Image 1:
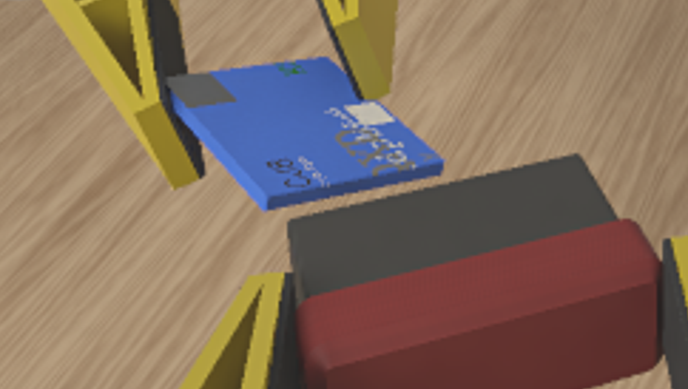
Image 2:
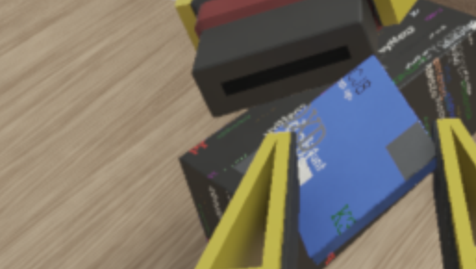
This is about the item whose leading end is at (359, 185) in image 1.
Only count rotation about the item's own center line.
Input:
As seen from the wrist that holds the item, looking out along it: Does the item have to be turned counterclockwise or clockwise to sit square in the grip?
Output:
Clockwise

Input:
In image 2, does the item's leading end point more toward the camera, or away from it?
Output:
Away
